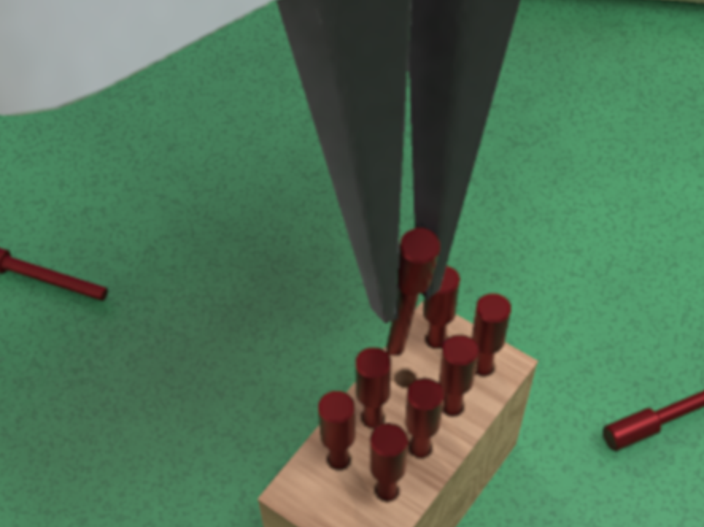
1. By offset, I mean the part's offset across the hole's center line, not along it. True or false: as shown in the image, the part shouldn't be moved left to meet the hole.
True

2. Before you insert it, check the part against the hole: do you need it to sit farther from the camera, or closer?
Closer

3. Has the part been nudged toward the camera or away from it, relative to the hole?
Away from it

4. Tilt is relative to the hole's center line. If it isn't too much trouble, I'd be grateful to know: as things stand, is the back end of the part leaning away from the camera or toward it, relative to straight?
Toward

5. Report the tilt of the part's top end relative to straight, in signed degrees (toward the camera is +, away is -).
+7°

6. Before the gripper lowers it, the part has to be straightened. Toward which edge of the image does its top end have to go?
Left
